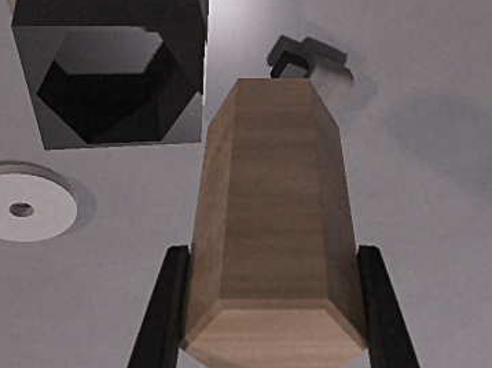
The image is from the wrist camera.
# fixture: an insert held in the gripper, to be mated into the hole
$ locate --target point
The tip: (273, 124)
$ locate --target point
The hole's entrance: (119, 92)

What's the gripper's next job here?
Tilt the insert's rear end 12.0° right and 4.2° farther from the camera, pivoting on its tip. Roll it 7.2° clockwise, as seen from its rear end. Move the insert 38.9 mm left and 9.4 mm closer to the camera. Then push it straight in.
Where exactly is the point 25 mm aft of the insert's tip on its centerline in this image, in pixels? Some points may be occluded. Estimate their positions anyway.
(273, 189)
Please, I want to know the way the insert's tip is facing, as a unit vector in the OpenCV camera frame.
[0.00, -0.72, 0.69]
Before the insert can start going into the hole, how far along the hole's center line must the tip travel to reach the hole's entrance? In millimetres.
12.0 mm
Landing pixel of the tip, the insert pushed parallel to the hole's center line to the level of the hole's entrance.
(264, 97)
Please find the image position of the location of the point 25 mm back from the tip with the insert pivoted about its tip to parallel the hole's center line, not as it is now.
(295, 191)
